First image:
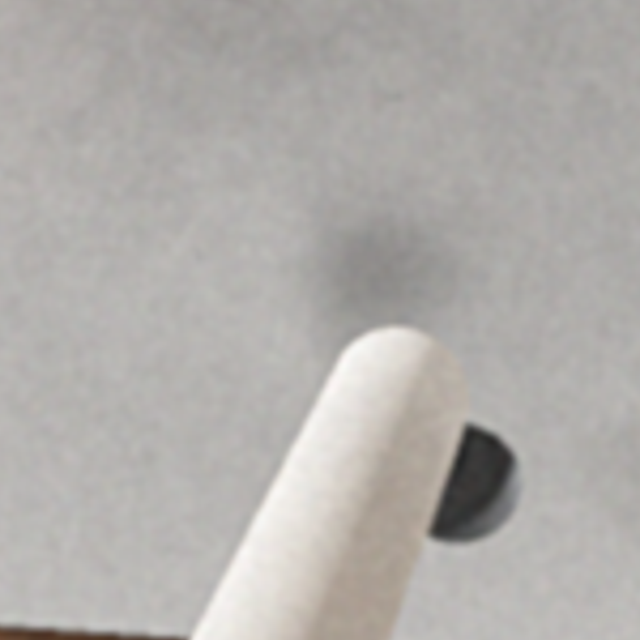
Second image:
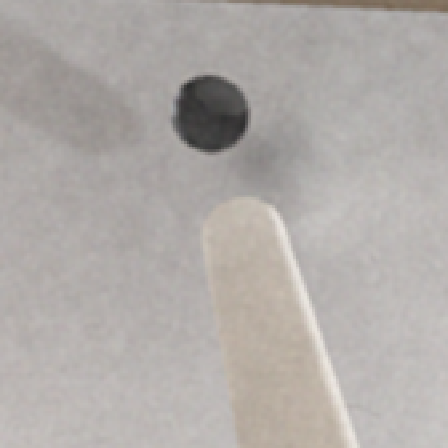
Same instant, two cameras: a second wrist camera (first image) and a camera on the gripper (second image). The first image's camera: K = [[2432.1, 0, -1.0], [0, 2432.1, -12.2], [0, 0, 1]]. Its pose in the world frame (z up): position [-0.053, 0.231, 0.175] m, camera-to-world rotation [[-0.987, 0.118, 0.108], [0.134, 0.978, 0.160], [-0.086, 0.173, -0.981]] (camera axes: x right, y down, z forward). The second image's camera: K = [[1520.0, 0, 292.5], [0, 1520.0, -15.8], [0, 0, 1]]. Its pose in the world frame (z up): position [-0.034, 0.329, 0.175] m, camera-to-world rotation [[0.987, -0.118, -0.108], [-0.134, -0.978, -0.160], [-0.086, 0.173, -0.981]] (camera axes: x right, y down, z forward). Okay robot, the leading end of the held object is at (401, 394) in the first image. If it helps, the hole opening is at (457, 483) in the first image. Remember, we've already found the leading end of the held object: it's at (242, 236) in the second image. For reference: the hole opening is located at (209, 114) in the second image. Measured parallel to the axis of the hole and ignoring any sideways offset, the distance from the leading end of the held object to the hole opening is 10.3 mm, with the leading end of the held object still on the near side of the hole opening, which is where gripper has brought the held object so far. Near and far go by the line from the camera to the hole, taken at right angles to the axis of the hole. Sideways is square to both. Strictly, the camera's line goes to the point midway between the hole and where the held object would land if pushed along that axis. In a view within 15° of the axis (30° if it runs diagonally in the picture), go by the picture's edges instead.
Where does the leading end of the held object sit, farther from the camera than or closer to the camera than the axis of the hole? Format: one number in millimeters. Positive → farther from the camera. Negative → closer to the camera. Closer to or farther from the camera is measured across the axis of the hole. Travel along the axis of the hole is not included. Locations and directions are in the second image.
7
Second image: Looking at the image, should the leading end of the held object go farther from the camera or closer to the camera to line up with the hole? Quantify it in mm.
Closer, 7 mm
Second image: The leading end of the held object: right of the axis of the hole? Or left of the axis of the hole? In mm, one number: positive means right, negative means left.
8
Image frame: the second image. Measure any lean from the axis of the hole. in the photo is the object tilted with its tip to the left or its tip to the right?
left
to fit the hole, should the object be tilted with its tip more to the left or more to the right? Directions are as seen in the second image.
right
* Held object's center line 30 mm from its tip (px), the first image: (317, 587)
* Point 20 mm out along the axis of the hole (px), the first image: (491, 615)
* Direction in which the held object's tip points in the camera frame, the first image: [0.29, -0.15, 0.94]
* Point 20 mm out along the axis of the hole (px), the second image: (178, 170)
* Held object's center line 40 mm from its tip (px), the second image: (292, 430)
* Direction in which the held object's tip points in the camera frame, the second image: [-0.12, -0.19, 0.98]
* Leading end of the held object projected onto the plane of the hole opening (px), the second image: (254, 203)
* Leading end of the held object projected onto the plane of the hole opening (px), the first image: (389, 339)
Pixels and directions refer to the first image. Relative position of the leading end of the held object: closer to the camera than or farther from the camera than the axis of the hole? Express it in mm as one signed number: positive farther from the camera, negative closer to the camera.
-10
